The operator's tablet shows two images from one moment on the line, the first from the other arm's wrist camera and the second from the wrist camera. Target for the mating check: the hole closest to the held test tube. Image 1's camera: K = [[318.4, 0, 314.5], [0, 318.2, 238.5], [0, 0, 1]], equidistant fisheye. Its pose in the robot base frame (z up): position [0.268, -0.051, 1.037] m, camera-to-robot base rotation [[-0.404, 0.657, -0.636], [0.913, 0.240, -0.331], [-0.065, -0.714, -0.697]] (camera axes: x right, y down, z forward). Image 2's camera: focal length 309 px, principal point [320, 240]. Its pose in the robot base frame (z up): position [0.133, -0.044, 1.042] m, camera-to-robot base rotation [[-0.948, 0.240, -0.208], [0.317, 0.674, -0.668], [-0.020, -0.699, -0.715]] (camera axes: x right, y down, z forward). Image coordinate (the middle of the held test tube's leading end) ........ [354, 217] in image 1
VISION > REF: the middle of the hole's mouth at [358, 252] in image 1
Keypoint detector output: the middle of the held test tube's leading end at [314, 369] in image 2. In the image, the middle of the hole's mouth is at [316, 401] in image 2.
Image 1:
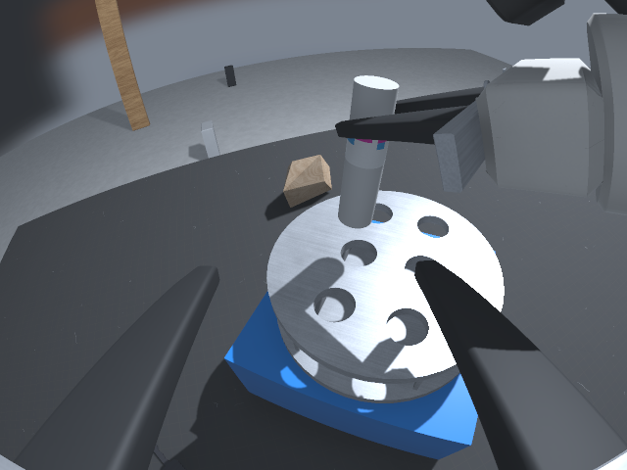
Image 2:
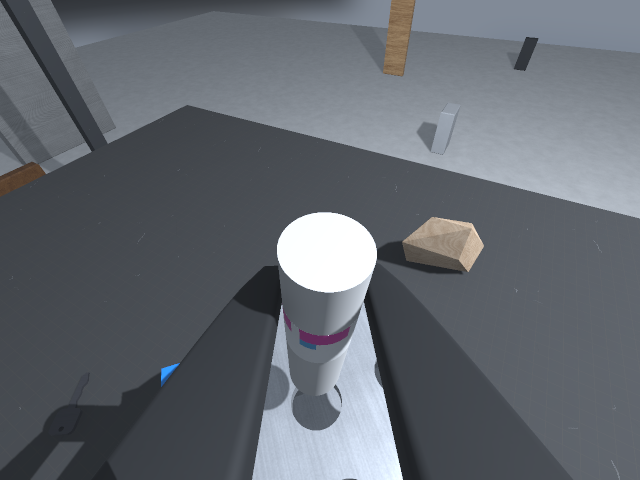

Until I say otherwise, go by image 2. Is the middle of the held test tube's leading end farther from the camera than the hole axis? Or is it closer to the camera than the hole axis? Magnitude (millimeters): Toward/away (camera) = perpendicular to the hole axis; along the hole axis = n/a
Farther, 4.3 mm

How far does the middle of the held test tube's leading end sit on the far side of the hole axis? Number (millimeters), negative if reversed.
4.3

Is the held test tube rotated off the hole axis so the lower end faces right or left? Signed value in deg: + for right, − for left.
-3

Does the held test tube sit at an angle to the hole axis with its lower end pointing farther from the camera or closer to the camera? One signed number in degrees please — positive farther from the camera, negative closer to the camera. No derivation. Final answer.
6

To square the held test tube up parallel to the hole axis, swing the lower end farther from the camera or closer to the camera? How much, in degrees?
Closer, 6°

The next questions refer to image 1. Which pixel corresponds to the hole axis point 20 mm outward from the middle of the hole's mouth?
[359, 231]

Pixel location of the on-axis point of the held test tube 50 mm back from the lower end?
[366, 149]

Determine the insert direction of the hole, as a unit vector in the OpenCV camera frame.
[0.06, 0.71, 0.70]

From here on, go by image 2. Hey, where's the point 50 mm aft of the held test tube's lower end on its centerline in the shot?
[319, 321]

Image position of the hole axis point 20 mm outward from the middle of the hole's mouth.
[315, 387]

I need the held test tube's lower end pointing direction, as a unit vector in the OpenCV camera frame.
[-0.04, 0.63, 0.78]

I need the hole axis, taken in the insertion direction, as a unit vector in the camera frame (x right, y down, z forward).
[0.02, 0.70, 0.71]

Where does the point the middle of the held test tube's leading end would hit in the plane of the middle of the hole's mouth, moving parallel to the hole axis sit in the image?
[316, 392]

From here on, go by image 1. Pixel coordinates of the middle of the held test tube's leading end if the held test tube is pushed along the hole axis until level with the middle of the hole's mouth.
[354, 249]
